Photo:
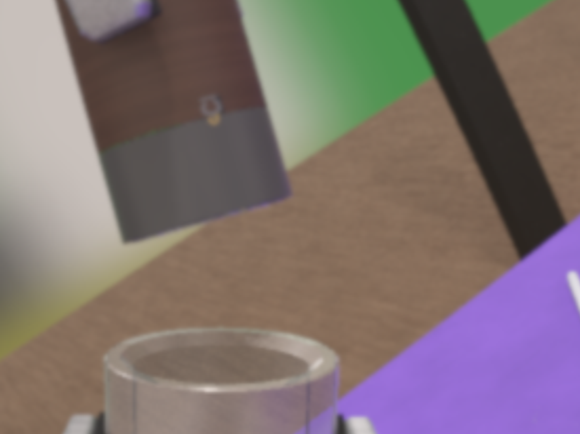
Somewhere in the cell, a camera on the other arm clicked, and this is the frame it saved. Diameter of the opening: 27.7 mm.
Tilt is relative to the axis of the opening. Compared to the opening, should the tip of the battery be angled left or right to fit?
Left.

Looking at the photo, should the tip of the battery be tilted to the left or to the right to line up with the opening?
To the left.

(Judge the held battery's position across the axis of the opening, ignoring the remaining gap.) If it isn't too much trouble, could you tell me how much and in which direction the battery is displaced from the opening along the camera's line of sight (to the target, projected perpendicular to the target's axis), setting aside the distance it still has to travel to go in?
5.3 mm toward the camera

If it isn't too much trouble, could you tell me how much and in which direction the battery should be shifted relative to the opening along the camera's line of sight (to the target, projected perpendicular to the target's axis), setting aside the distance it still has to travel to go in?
5.3 mm away from the camera

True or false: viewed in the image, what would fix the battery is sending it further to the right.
True

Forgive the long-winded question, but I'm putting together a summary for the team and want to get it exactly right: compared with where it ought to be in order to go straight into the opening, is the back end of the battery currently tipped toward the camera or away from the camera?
Away

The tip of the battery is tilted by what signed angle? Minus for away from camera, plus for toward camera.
+9°

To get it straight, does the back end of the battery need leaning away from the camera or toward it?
Toward the camera
